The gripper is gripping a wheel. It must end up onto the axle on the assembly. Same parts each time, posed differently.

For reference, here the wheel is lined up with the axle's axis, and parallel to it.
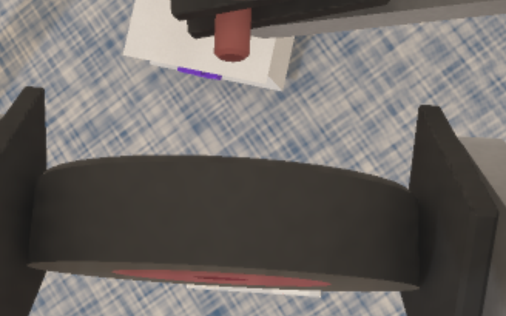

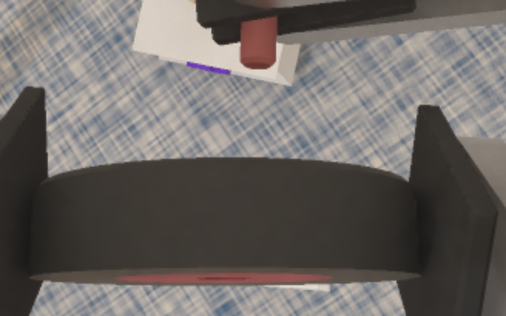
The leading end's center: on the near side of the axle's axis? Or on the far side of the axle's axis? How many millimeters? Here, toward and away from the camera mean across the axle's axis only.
0.4 mm to the near side
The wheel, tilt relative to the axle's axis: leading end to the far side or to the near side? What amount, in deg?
0.5° to the far side
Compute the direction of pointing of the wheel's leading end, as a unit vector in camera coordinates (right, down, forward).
[0.00, -0.96, 0.27]

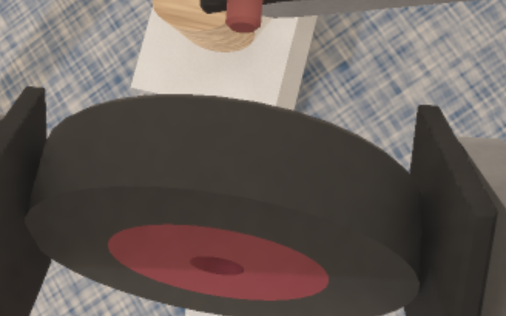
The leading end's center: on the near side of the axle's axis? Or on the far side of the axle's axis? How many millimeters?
1.6 mm to the far side
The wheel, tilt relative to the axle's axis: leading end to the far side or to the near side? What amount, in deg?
8.6° to the far side
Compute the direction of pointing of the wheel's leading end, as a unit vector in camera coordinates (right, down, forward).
[0.17, -0.86, 0.48]

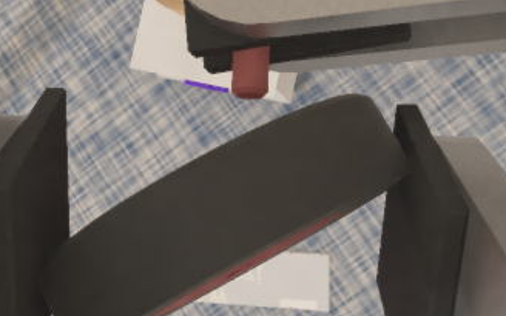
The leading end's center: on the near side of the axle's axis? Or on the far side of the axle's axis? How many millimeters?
1.0 mm to the far side
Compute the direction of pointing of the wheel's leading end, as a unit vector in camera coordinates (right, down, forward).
[-0.47, -0.84, 0.25]

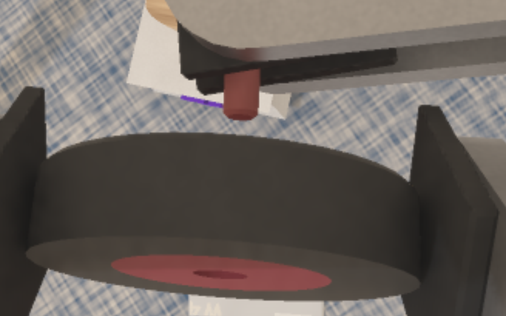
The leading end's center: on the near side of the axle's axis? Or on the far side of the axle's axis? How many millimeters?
2.7 mm to the near side
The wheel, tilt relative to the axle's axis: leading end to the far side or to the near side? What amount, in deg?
4.1° to the far side
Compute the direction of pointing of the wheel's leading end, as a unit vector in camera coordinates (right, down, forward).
[0.08, -0.93, 0.35]

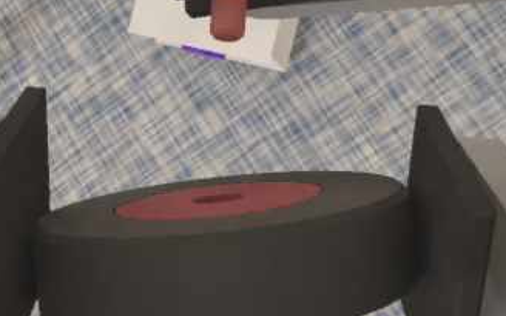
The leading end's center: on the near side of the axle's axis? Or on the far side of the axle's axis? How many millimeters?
1.3 mm to the near side
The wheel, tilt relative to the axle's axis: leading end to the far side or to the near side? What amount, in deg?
15.0° to the near side
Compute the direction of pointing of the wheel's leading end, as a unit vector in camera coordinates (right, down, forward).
[-0.11, -0.99, 0.00]
